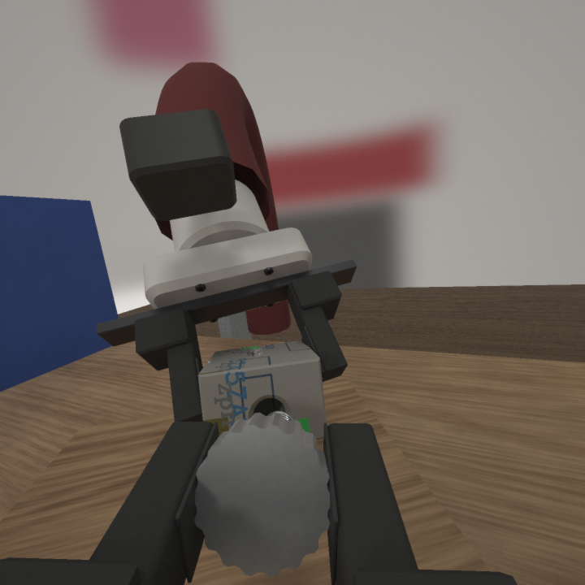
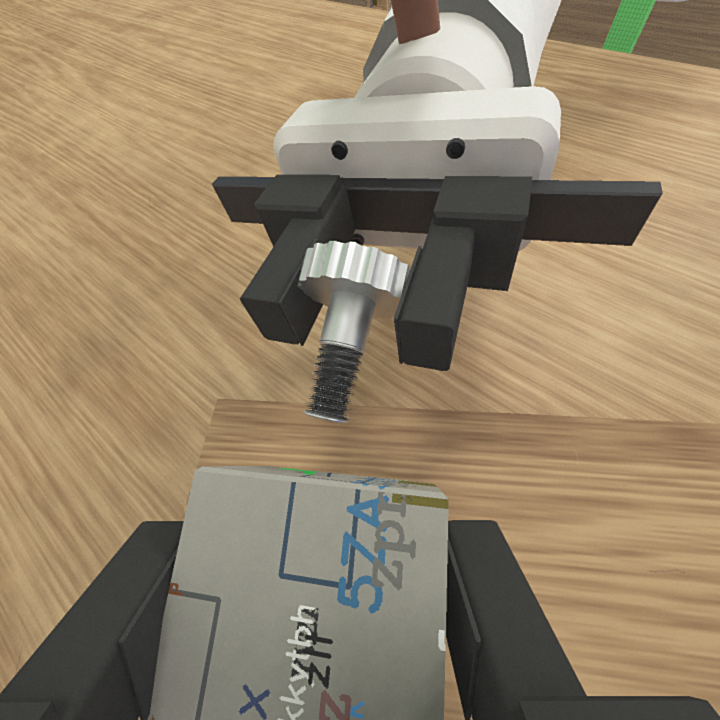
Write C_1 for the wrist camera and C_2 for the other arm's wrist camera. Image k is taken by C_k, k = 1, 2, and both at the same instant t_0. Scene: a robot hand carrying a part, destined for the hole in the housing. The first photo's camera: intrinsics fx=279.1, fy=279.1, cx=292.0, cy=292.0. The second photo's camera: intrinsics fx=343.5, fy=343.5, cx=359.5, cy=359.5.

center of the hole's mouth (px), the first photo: (269, 416)
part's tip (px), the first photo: (278, 428)
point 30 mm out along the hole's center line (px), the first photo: (274, 463)
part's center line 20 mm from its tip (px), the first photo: (272, 455)
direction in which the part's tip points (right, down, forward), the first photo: [0.04, 0.12, 0.99]
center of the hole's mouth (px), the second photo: (330, 474)
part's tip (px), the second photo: (325, 418)
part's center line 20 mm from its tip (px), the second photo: (344, 339)
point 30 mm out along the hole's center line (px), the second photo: (344, 353)
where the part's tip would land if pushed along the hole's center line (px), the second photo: (318, 473)
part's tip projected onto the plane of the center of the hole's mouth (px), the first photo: (276, 412)
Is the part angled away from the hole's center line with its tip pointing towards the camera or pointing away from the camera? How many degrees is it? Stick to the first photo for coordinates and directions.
7 deg away
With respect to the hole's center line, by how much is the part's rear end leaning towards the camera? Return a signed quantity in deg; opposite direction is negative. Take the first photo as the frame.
7
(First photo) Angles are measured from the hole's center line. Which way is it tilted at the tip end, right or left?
right
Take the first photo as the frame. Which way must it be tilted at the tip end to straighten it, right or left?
left
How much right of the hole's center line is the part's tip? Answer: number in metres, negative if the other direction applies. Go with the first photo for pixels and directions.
0.003
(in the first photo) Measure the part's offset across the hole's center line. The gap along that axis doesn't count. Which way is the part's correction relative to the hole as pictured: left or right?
Left
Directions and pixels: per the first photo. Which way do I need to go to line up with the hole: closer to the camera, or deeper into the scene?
Deeper into the scene.
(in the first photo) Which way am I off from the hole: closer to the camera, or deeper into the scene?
Closer to the camera.
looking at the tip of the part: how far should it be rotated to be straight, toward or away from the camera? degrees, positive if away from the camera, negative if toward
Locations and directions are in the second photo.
-9°
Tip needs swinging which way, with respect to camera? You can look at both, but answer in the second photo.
Toward the camera.
